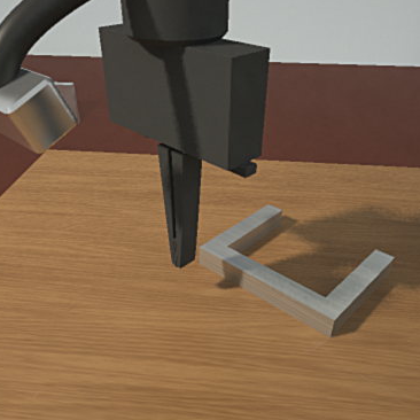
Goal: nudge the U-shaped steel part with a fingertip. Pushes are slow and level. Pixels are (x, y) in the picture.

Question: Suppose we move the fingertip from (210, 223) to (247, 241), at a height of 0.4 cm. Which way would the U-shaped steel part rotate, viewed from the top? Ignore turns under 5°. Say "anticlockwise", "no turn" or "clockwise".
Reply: no turn
